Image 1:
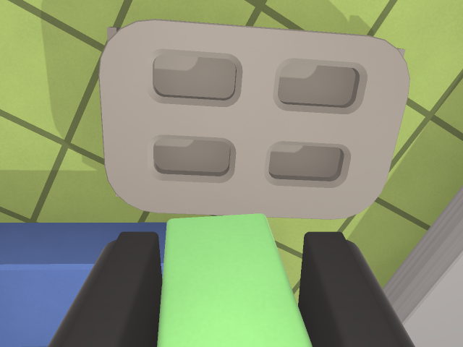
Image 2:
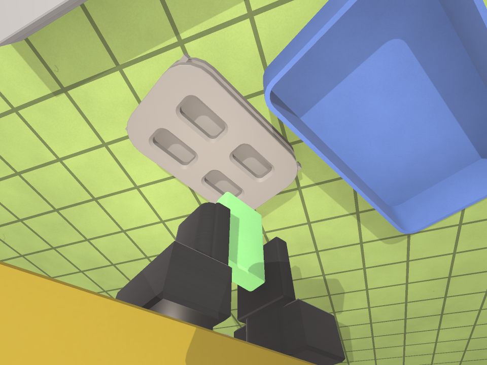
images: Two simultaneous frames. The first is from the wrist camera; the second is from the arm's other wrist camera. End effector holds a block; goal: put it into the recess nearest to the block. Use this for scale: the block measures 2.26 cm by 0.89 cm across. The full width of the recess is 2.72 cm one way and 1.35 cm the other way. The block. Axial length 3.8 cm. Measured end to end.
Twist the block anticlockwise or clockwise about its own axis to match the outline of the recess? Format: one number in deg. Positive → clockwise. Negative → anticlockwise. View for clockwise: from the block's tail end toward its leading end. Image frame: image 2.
4
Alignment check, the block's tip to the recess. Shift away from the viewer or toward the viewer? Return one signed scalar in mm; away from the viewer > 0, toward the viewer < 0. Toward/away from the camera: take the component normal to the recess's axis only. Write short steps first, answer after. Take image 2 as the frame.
Image 2: leading end at [239, 209], recess at [252, 163]
Image 1: leading end at [217, 231], recess at [191, 159]
Let g be the gap along the axis, d the offset away from image 2's camera, and s the offset to the right in image 2
s ≈ -6.4 mm
In image 2 it looks 21.9 mm out along the axis: 0.55 g + 0.84 d + 0.03 s = 21.9
In image 1 it looks 15.6 mm out along the axis: 0.35 g - 0.6 d + 0.72 s = 15.6
Solving: g = 48.4 mm, d = -5.4 mm
Answer: 5.4
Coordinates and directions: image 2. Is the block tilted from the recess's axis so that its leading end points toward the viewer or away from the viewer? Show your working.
If it were straight, the block would be seen about 43° from end-on
It's seen about 38° from end-on
Its tail end leans 43 - 38 = 5° toward the viewer, so its leading end points away from the viewer
Answer: away
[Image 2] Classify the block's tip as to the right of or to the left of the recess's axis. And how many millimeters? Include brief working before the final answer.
Leading end at [239, 209], recess at [252, 163]
Gap along the axis ≈ 48.1 mm
Pushed straight in, it lands at [242, 156]
Its miss has a component of 10.1 px to the left
Scale that way ≈ 1.57 px/mm
Offset = 10.1 / 1.57 = 6.4 mm
Answer: left, 6.4 mm
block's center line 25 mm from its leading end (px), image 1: [228, 318]
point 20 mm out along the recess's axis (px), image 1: [188, 182]
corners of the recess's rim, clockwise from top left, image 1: [152, 139], [231, 143], [228, 178], [152, 175]
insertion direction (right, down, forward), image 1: [-0.05, -0.38, 0.92]
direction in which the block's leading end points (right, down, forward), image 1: [-0.11, -0.44, 0.89]
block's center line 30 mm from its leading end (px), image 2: [236, 256]
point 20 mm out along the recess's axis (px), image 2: [252, 182]
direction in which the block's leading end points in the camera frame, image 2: [0.03, -0.53, 0.85]
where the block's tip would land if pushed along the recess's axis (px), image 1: [215, 158]
